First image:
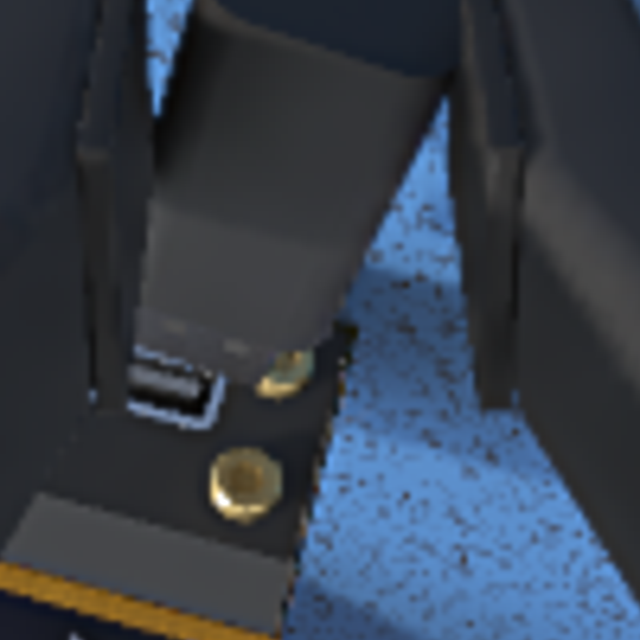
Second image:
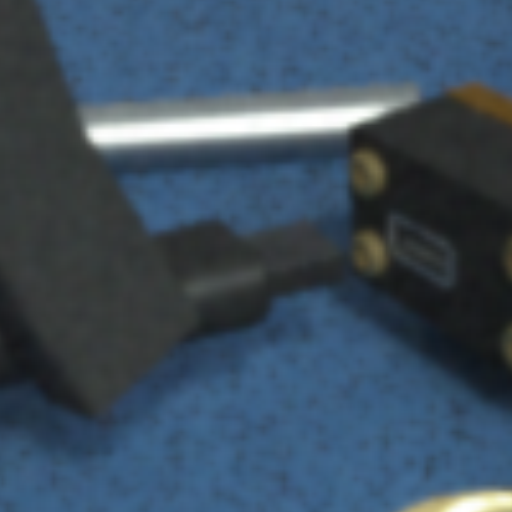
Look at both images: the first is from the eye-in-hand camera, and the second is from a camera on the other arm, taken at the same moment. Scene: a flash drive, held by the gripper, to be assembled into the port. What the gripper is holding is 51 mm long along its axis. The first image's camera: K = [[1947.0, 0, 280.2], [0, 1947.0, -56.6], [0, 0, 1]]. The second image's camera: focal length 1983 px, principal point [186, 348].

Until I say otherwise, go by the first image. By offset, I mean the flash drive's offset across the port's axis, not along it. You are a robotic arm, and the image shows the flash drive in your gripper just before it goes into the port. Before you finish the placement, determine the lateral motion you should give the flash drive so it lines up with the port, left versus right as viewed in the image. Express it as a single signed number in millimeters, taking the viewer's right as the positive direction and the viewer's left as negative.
-4.5 mm

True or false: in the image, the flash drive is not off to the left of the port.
True

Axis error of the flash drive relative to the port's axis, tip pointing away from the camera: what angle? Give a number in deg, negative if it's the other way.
2

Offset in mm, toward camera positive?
2.6 mm

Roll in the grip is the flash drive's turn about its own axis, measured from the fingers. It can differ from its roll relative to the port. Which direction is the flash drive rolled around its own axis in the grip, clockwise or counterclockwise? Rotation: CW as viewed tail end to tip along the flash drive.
Clockwise
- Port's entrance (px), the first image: [145, 380]
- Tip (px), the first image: [199, 345]
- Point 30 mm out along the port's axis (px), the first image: [156, 195]
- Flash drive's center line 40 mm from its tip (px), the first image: [304, 83]
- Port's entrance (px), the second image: [420, 250]
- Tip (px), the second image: [326, 250]
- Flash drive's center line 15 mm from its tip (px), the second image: [221, 274]
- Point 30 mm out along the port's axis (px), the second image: [227, 314]
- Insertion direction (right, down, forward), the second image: [0.86, -0.29, 0.41]
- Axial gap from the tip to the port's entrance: 11.7 mm
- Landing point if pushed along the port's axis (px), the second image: [398, 226]
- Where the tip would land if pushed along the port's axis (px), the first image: [193, 410]
